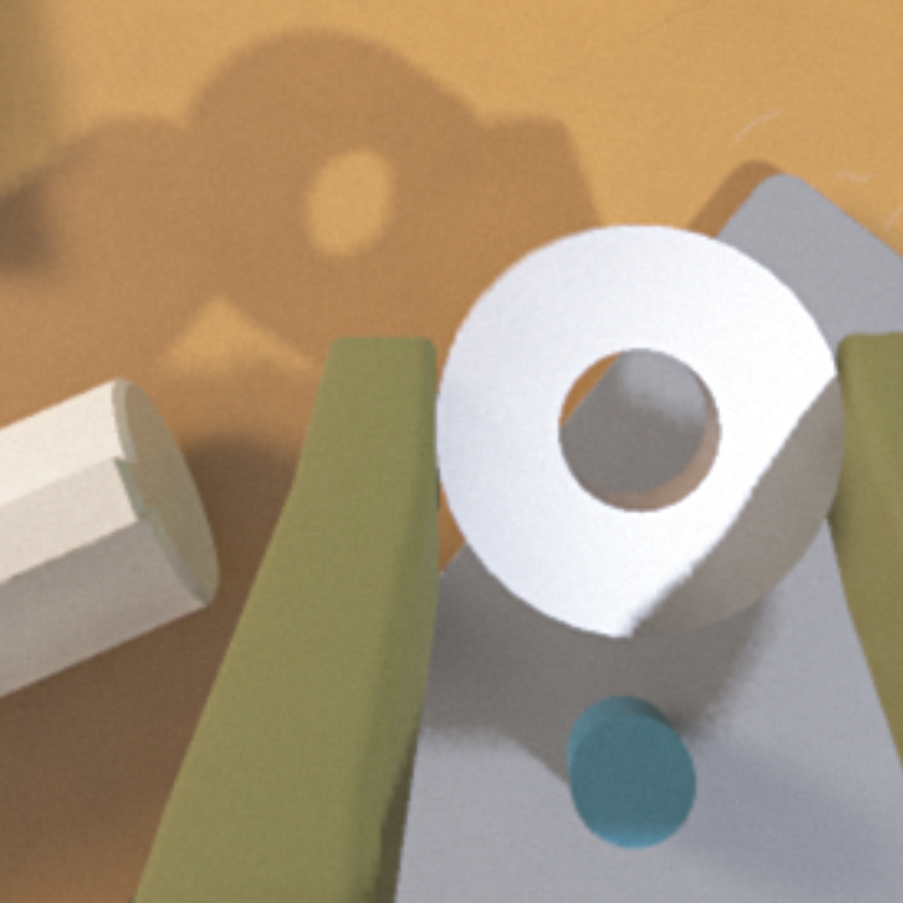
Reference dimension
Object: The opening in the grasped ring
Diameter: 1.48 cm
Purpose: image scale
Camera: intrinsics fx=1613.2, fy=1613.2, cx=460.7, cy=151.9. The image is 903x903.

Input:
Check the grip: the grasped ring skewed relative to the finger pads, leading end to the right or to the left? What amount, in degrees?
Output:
0°
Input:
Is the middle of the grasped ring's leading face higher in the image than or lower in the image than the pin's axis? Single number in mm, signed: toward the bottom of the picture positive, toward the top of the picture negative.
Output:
-38.4
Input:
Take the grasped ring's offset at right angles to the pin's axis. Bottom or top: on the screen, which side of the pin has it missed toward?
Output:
top
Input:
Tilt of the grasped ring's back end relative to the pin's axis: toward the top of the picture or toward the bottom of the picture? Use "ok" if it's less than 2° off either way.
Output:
Down
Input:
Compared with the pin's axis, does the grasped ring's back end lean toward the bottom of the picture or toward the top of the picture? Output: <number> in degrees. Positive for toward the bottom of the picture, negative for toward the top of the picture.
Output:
10
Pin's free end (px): (632,781)
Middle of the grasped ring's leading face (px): (629,416)
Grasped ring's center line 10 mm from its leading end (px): (639,430)
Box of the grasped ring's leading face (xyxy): [438, 225, 820, 608]
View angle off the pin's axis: 10°
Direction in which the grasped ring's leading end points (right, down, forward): [0.01, 0.03, 1.00]
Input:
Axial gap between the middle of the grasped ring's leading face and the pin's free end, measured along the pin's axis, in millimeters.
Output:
Can't tell exactly from nearly end-on: roughly 25 to 45 mm. A side view would help.
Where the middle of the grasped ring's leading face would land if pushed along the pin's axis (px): (614,430)
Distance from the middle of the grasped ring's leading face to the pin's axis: 38.4 mm
